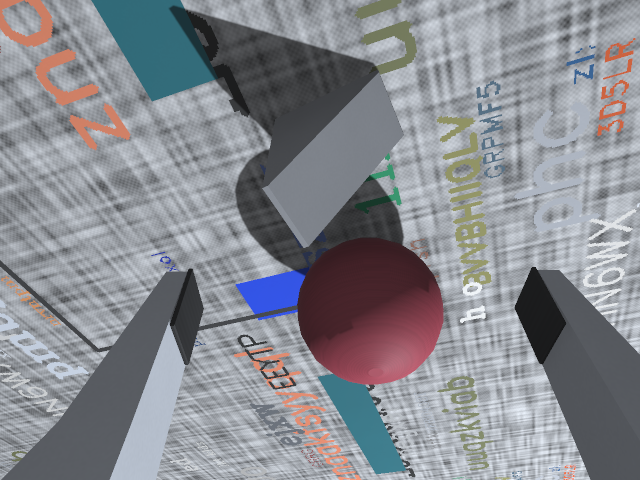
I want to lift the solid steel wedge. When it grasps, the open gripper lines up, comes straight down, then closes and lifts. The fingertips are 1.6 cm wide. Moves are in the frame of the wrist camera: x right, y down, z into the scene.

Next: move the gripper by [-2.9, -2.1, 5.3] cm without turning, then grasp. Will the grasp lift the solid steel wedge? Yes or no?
No
